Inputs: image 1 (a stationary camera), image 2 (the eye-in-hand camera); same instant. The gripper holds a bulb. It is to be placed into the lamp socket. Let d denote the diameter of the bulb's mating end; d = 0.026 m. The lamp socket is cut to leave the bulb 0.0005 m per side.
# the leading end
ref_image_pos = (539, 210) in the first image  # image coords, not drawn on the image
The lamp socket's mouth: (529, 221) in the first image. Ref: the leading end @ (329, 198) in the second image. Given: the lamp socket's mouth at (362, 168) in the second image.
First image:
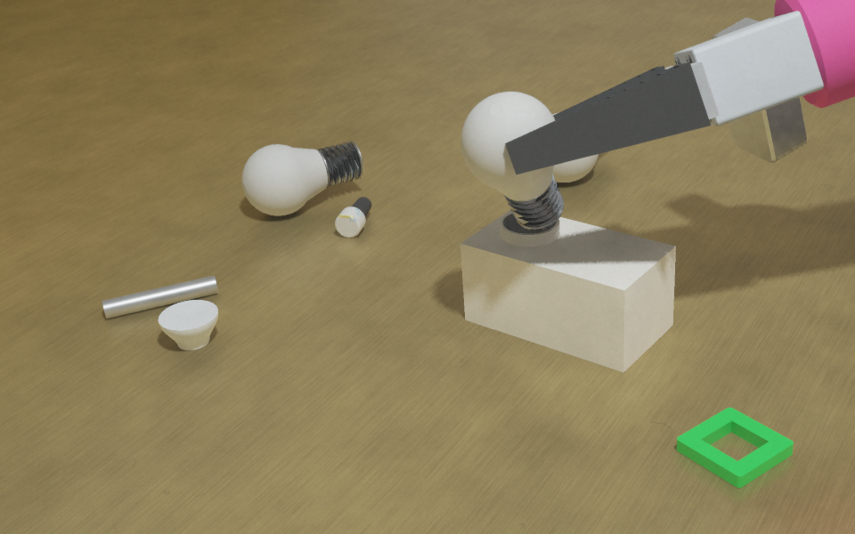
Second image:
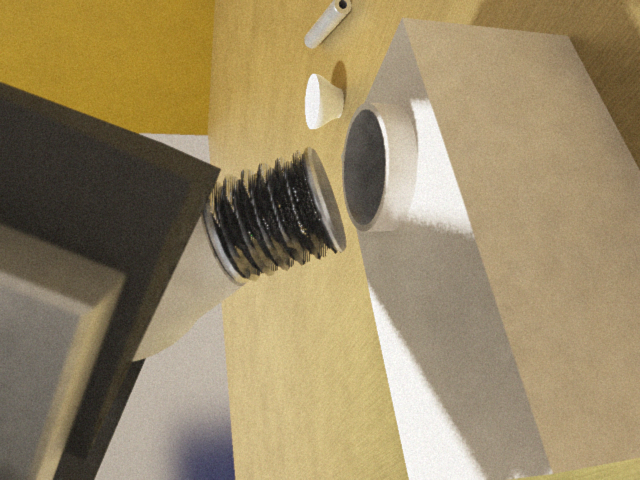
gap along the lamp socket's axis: 8.8 mm
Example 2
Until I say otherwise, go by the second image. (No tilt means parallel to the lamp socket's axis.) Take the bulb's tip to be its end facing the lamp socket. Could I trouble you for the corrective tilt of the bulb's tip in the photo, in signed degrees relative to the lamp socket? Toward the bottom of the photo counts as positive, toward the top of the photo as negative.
+19°
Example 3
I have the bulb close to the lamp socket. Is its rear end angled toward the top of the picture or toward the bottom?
Bottom
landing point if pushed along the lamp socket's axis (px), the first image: (539, 226)
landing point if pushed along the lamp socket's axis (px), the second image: (366, 198)
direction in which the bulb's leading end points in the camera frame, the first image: [0.33, 0.54, 0.78]
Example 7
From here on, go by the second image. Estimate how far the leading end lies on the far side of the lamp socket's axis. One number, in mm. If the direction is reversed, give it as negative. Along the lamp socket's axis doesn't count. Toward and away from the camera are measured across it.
-2.6
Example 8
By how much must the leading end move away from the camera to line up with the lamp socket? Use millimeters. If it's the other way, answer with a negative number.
+2.6
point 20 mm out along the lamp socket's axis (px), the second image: (279, 166)
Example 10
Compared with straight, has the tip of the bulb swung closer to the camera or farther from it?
closer
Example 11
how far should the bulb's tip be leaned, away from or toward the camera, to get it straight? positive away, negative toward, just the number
+24°
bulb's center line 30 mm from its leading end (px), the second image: (210, 238)
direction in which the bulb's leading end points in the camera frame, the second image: [0.94, -0.31, -0.16]
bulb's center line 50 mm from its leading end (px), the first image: (512, 147)
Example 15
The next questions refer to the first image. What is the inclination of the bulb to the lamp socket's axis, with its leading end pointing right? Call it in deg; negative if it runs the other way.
+13
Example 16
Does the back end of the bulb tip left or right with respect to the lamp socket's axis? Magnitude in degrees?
left, 13°
